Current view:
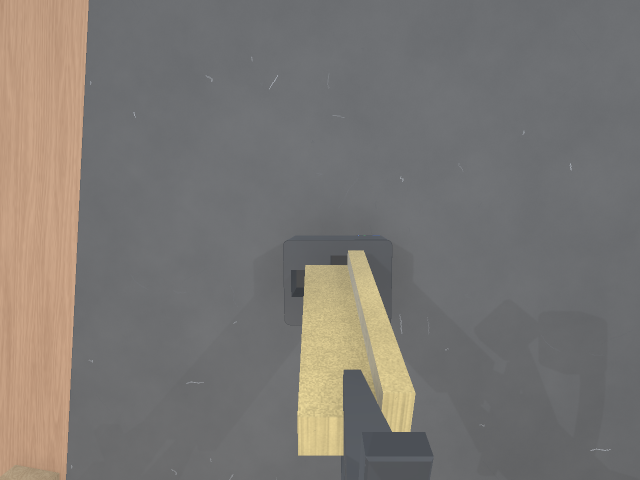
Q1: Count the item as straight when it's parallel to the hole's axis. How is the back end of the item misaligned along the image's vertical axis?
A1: Tilted down
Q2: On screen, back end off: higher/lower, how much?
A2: Lower, 15°
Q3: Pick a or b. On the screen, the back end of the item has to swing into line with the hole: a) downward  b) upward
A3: b
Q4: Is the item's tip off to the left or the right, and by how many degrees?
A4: The left, 4°
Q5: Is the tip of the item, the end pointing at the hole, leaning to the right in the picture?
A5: No
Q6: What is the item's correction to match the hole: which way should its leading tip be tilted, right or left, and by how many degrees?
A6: Right, 4 degrees
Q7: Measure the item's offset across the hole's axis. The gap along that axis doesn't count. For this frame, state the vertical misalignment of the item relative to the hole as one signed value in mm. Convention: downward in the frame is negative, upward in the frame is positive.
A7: +6.8 mm
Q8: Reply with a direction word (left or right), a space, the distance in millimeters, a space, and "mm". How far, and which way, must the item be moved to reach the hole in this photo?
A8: left 10.5 mm
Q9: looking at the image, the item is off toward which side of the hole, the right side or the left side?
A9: the right side
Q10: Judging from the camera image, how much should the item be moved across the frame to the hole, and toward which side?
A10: 10.5 mm toward the left
